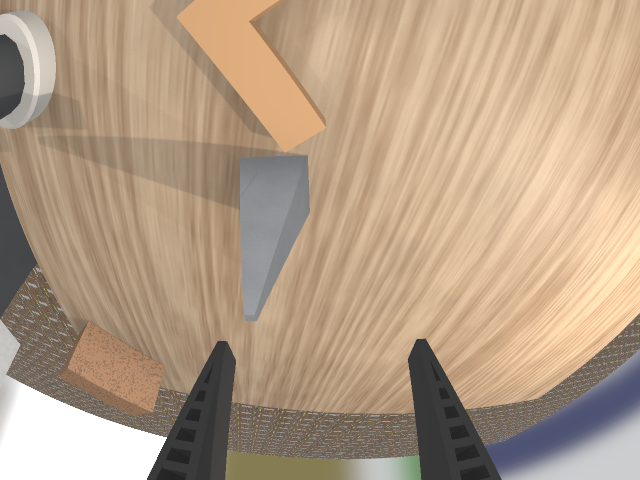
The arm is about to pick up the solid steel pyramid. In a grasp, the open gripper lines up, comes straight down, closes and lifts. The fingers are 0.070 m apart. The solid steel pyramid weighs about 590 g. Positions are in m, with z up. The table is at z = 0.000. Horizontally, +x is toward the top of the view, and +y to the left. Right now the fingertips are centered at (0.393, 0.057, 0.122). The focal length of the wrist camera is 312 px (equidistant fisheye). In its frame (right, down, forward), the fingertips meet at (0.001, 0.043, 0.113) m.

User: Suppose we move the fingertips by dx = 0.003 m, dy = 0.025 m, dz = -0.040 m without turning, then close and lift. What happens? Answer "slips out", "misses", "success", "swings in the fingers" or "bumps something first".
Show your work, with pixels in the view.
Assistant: Open fingertips: (196, 272) and (342, 272)
Their height above the table: 0.082 m
Way in: clear.
The fingers overlap it by 0.025 m from their tips.
Width at the pads: 0.013 m
Once gripped, the pads press on it about 10° from head-on.
Weight: about 590 g
Center of mass: (270, 210), 0.000 m horizontally from the middle of where it's gripped
The pads can hold that.
Answer: success
